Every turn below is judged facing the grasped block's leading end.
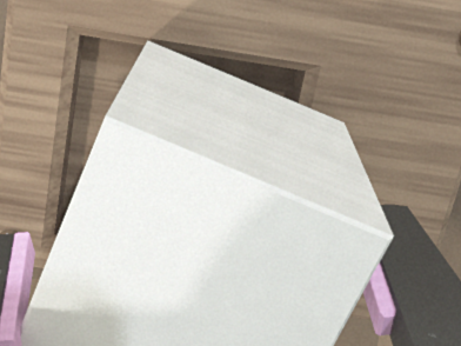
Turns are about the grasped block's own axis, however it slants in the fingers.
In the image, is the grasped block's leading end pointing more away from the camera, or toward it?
away

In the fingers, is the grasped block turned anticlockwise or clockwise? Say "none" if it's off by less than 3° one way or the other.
anticlockwise

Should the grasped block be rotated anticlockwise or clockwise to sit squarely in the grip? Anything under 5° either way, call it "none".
clockwise
